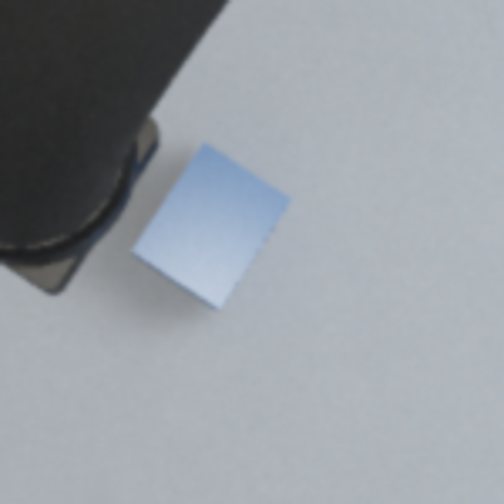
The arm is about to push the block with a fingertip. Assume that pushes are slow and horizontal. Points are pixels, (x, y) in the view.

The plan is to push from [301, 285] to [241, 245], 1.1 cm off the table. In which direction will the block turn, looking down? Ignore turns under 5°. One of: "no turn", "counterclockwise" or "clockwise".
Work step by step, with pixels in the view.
In the view, it goes mostly left.
The center of mass is at [211, 227].
The push's line passes through the center of mass.
Pushing left, through the center of mass, slides it with almost no turn.
Answer: no turn
